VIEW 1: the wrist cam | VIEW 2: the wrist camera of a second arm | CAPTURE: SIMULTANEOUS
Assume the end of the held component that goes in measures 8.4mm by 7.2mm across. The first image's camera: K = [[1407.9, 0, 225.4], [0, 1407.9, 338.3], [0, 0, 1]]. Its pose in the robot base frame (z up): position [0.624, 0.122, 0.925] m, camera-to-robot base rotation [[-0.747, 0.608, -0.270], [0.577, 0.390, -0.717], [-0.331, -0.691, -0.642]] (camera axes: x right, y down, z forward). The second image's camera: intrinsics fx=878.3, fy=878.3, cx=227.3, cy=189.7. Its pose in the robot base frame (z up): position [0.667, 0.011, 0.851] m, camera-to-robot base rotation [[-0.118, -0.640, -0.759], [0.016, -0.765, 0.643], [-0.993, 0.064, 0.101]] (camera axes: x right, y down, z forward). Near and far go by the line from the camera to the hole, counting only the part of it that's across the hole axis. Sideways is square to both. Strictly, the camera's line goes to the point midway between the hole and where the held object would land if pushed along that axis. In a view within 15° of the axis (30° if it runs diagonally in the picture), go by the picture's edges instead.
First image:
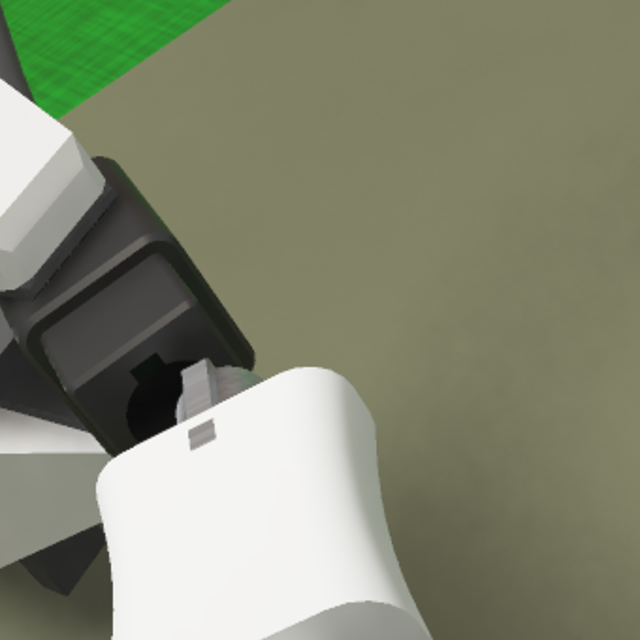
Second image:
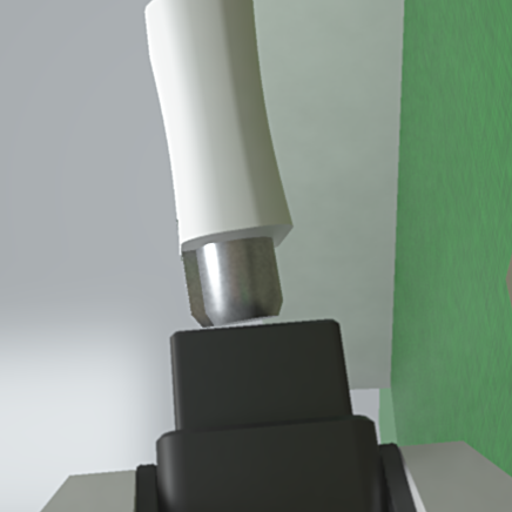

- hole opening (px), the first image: (177, 406)
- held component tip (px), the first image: (226, 400)
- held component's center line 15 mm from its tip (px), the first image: (247, 545)
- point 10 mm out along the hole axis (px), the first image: (226, 483)
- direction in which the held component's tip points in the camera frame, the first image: [-0.09, -0.56, 0.82]
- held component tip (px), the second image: (245, 321)
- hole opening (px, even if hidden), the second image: (252, 343)
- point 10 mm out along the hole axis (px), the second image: (241, 235)
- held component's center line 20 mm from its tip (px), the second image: (211, 107)
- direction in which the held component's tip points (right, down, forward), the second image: [0.16, 0.97, -0.19]
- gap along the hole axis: 3.0 mm
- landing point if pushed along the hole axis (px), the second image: (249, 354)
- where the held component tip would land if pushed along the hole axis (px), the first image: (211, 379)
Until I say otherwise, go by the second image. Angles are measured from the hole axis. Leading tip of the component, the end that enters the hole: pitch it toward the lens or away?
Toward the lens
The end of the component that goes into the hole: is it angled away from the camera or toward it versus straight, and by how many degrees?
Away from the camera, 16°
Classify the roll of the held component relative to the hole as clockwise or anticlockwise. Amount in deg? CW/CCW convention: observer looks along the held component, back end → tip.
0°
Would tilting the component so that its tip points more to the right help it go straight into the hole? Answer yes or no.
no
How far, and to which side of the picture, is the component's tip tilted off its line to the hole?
4° to the right
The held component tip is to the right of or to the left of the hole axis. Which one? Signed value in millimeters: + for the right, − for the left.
-0.4
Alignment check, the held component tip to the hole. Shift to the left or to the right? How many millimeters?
0.4 mm right
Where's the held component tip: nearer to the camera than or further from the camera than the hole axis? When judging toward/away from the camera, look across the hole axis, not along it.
further
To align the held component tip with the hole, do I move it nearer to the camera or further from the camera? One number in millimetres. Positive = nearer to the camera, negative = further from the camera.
3.1
